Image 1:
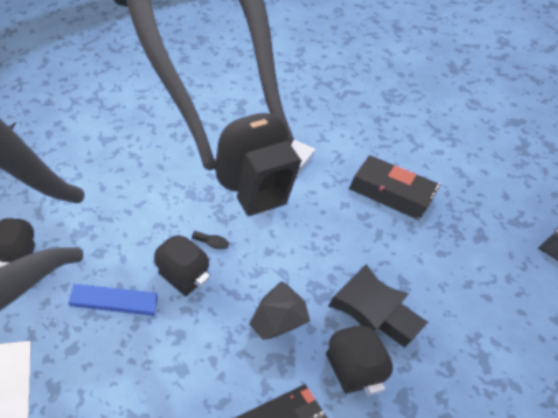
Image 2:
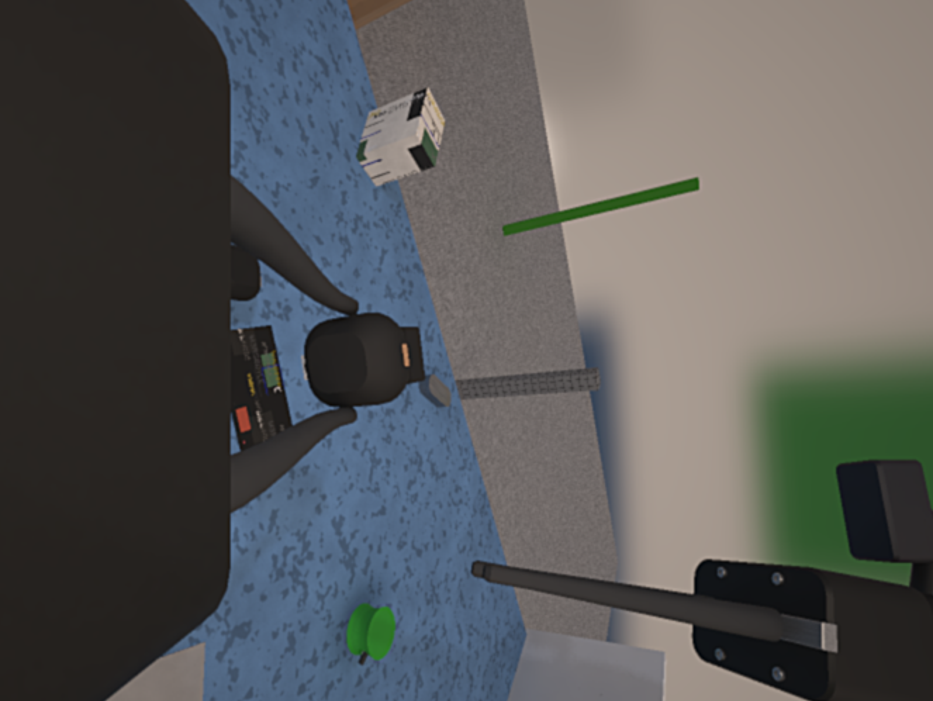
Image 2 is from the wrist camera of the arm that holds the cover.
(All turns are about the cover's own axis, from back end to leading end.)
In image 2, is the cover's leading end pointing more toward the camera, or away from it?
away
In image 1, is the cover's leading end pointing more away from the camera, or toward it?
toward
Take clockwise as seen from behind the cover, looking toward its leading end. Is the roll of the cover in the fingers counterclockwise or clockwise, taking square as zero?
counterclockwise
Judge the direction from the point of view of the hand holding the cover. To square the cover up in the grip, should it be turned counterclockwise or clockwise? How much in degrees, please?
clockwise, 6°
